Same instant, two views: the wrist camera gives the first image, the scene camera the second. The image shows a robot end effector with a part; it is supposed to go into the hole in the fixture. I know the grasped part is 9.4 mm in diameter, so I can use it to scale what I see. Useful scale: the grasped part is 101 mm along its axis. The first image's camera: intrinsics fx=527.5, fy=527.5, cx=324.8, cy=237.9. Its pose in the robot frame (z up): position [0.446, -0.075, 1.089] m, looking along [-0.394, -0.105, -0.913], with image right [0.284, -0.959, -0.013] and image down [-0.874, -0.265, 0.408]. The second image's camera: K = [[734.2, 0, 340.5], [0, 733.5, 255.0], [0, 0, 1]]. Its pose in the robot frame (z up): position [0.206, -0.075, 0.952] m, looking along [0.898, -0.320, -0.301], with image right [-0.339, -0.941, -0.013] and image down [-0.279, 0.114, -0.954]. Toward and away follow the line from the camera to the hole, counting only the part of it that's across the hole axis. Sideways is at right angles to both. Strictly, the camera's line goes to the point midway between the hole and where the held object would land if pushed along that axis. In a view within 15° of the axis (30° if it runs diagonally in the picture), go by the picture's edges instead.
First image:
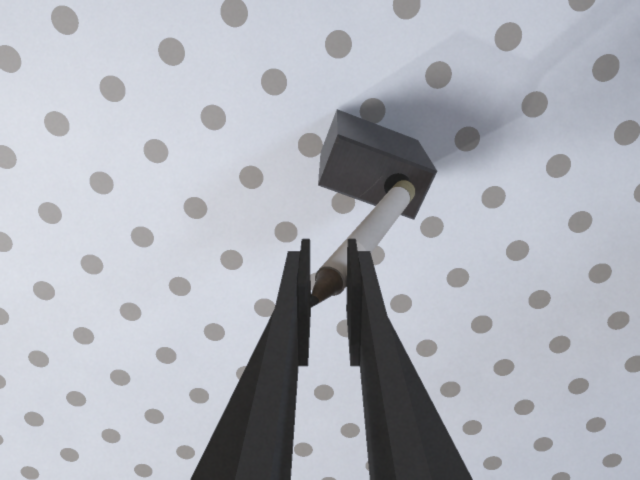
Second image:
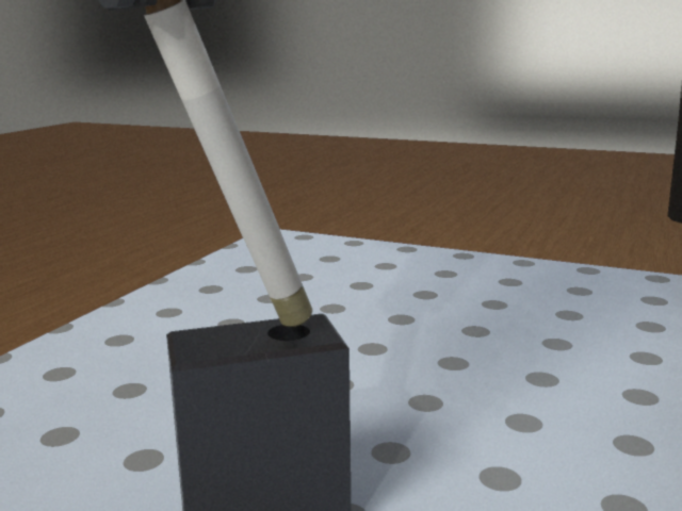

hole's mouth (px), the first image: [397, 186]
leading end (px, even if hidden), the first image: [404, 190]
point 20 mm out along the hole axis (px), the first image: [403, 202]
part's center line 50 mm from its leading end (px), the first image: [368, 234]
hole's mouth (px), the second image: [288, 332]
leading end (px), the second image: [297, 317]
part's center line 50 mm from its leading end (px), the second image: [228, 155]
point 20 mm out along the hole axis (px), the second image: [286, 262]
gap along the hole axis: 3.7 mm
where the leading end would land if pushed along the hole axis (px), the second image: [298, 330]
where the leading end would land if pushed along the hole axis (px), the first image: [403, 187]
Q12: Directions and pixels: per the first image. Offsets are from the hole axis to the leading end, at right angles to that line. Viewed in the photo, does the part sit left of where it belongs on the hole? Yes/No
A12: No
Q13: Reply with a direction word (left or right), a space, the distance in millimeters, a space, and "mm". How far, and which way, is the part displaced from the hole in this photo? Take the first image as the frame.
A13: right 2.3 mm
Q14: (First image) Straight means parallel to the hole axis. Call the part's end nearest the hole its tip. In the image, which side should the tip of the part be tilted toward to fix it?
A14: Left
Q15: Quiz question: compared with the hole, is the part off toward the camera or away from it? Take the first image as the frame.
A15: Away from it
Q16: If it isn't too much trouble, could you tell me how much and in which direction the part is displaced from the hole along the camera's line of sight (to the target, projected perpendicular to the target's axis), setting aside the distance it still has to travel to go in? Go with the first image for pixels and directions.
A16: 1.5 mm away from the camera
